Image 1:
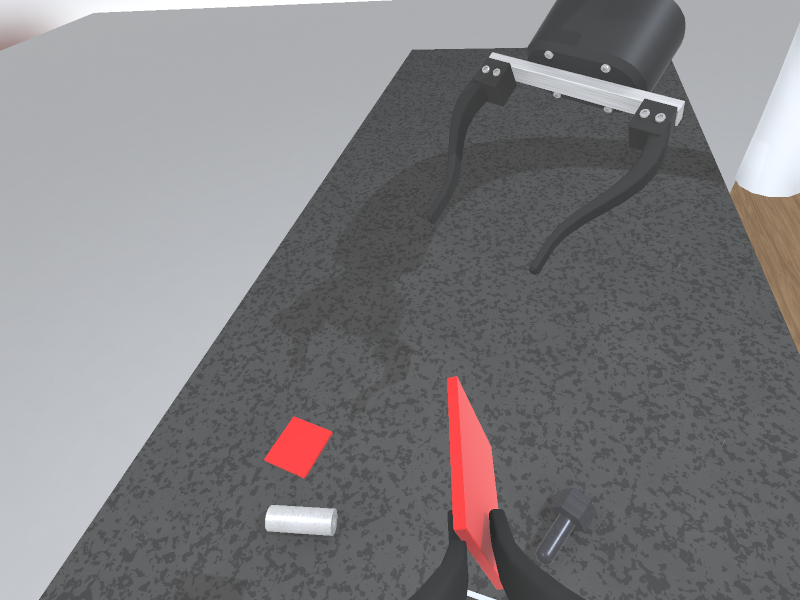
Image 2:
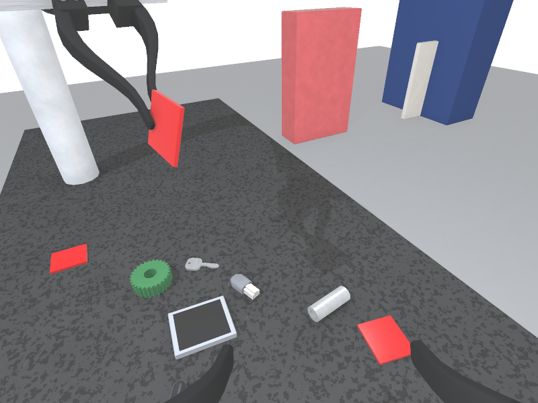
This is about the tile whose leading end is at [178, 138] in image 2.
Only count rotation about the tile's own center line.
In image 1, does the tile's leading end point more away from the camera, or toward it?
away
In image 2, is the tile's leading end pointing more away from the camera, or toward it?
toward
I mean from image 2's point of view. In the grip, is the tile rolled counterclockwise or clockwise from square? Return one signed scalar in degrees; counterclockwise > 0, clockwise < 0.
-17
